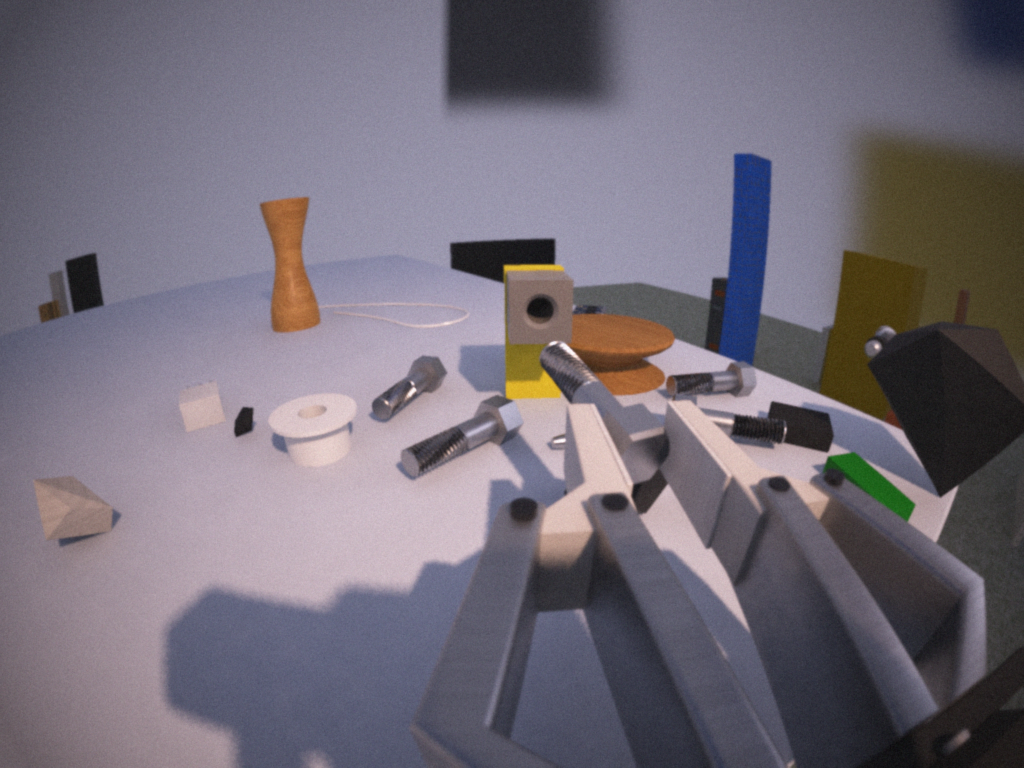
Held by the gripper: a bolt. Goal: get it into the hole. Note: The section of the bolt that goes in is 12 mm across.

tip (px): (554, 355)
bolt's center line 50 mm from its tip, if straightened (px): (580, 419)
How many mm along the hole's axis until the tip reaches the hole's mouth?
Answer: Can't tell exactly from nearly end-on: about 33 to 54 mm. A look from the side would settle it.
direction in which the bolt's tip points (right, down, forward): [-0.33, -0.52, 0.79]
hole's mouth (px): (540, 311)
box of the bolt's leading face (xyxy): [539, 340, 569, 369]
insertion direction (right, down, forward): [-0.04, -0.37, 0.93]
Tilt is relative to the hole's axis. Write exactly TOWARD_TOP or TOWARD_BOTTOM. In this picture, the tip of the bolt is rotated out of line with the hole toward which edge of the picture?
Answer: TOWARD_TOP
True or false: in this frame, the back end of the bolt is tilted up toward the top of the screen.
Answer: False
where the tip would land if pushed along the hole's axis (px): (540, 322)
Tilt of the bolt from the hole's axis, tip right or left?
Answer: left
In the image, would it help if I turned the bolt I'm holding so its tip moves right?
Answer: Yes
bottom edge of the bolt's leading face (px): (552, 369)
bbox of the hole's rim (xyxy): [527, 298, 554, 324]
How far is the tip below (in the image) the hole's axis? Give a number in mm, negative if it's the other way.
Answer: 5.2
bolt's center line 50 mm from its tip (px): (627, 444)
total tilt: 20°
